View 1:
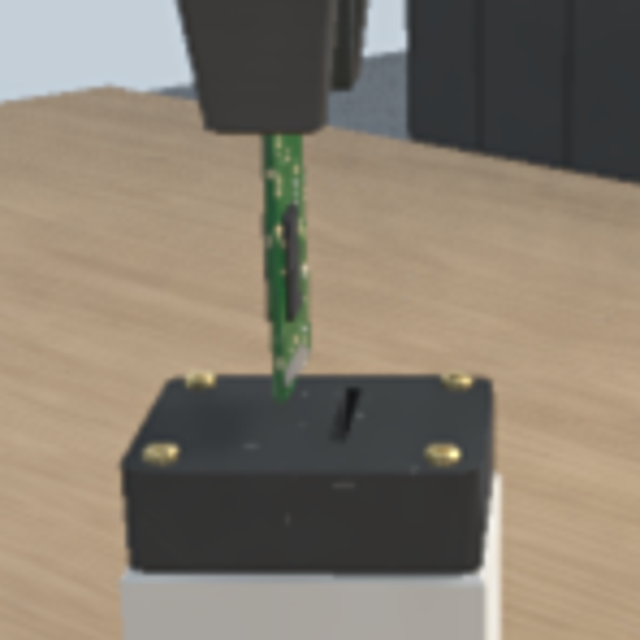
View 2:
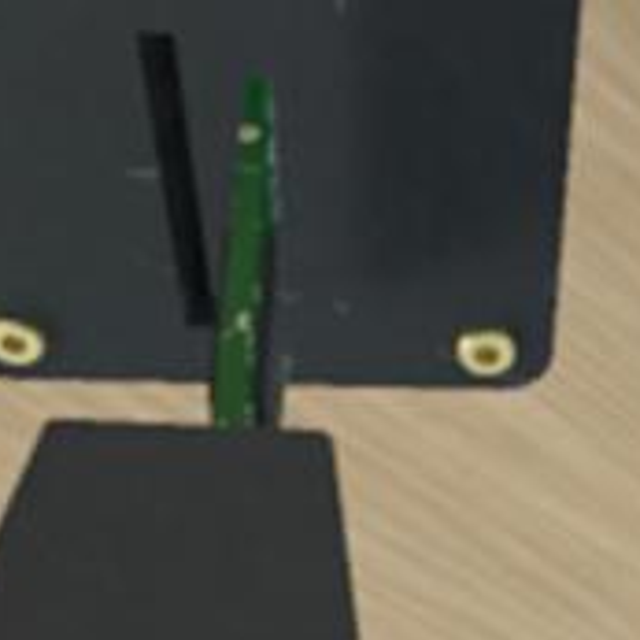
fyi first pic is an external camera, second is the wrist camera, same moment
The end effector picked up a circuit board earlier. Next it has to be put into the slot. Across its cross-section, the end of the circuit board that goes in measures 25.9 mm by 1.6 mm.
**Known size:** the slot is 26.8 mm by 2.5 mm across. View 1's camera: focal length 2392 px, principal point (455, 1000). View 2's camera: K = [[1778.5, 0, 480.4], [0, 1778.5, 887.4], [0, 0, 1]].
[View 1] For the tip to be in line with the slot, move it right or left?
right
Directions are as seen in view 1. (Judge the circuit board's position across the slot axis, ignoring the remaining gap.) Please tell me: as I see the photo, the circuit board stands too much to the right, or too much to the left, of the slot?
Too much to the left
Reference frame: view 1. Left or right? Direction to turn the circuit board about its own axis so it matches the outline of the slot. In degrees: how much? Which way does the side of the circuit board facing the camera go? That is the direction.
right, 1.9 deg
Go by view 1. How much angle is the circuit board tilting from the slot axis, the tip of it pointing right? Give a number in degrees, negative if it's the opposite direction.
0.0
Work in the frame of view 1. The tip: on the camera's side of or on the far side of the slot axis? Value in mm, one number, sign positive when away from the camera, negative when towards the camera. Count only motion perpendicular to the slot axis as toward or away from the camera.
-0.9
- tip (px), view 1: (293, 377)
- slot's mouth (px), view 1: (345, 413)
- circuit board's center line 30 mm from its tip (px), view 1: (283, 154)
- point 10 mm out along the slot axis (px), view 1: (343, 342)
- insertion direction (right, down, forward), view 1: [0.01, 0.87, 0.50]
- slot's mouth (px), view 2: (180, 193)
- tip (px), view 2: (269, 231)
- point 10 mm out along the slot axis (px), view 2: (168, 293)
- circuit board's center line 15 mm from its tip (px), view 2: (255, 390)
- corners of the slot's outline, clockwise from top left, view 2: (135, 31), (173, 32), (217, 327), (186, 327)
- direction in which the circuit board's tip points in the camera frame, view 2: [0.01, -0.89, 0.46]
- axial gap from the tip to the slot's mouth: 5.5 mm
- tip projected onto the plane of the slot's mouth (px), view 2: (274, 176)
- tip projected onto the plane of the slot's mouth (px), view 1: (295, 416)
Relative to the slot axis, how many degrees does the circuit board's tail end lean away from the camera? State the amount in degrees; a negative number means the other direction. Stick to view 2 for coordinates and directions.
0.0
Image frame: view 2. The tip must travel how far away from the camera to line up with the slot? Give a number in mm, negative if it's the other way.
3.0
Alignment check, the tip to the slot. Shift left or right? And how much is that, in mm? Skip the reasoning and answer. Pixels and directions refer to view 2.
left, 6.6 mm
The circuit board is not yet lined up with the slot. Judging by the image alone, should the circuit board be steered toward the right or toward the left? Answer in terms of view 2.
Toward the left
